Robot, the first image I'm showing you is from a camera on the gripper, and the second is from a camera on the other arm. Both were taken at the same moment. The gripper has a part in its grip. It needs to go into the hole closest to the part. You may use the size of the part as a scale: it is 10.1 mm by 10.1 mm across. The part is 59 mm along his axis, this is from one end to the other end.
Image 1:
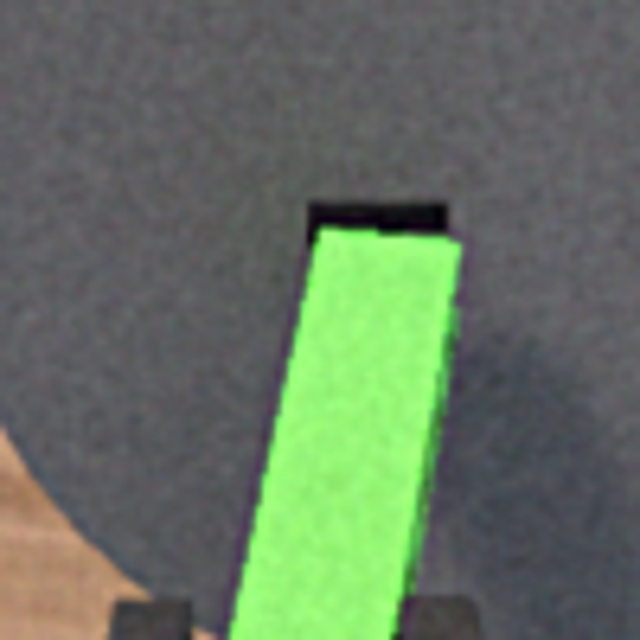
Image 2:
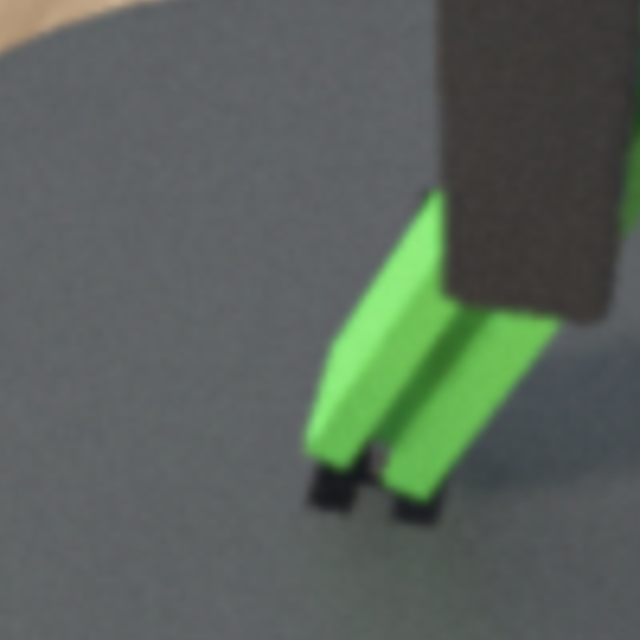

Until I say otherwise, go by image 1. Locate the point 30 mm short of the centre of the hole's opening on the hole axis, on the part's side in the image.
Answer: (394, 454)
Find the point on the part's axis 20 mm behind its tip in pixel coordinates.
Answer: (350, 490)
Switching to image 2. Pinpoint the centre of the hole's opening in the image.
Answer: (382, 470)
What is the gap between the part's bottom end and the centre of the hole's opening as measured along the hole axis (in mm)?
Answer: 4.6 mm
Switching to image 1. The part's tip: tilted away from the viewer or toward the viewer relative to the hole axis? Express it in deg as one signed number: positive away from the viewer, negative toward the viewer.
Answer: -21
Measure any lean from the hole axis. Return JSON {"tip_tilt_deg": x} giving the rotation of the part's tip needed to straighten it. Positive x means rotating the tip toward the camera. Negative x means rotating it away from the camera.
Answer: {"tip_tilt_deg": -21}
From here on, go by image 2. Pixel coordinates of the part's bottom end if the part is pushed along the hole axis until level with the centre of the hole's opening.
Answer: (378, 462)
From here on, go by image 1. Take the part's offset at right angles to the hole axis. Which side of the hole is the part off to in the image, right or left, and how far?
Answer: Right, 0.7 mm
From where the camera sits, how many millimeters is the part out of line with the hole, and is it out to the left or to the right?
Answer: 0.7 mm, to the right
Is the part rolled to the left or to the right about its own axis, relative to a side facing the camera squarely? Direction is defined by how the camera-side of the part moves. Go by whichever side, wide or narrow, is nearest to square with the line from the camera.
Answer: left
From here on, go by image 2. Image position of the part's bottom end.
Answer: (379, 422)
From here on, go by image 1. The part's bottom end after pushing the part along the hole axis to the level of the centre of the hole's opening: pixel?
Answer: (387, 259)
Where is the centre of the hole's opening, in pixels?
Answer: (378, 265)
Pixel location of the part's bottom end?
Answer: (389, 284)
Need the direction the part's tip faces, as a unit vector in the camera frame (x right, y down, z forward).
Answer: [0.17, -0.77, 0.61]
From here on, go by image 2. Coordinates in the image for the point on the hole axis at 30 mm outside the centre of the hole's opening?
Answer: (389, 183)
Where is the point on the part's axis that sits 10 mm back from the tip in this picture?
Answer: (423, 360)
